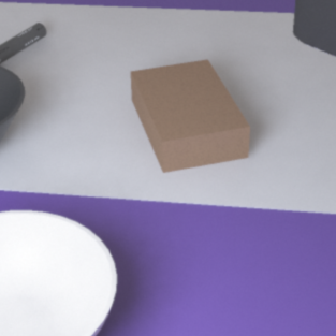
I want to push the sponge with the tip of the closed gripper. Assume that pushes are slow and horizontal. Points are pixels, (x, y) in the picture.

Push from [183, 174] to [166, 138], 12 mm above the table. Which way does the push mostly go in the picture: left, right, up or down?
up

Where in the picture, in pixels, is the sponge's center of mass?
[186, 112]

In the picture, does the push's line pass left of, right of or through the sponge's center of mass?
Left of it

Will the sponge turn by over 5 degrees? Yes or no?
Yes
